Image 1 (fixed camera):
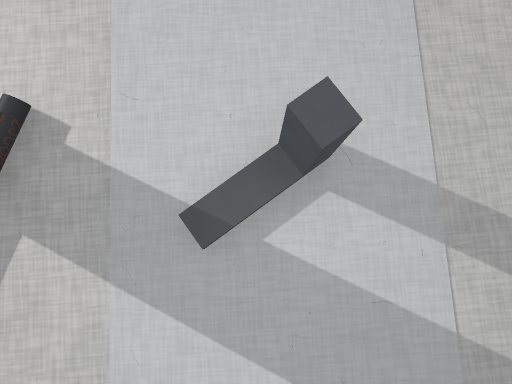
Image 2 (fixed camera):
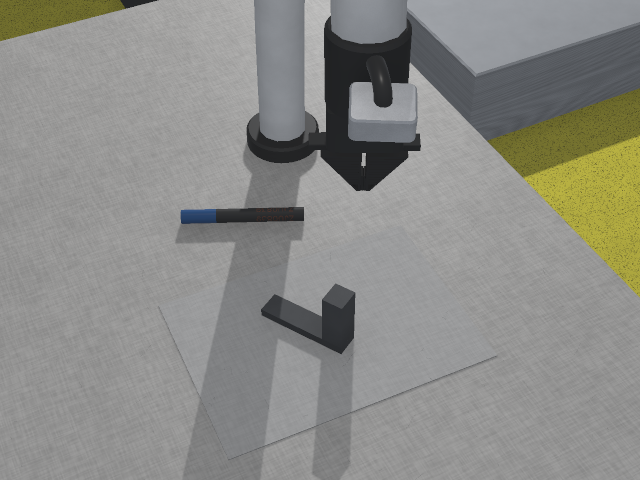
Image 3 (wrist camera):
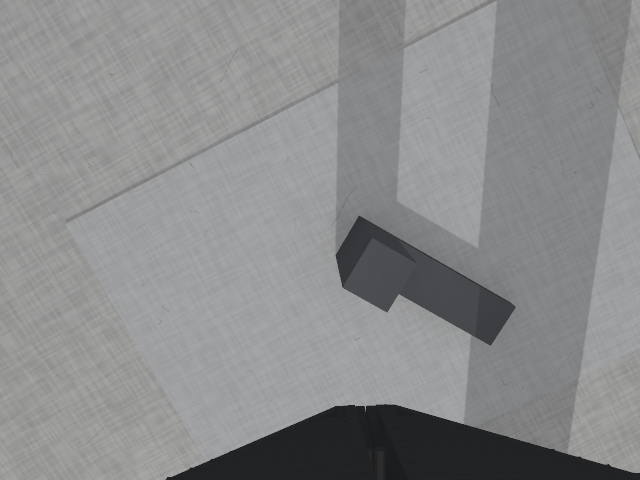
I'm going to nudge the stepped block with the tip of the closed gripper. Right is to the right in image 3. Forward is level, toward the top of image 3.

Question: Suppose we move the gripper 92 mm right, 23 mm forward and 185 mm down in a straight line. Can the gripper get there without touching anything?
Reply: Yes
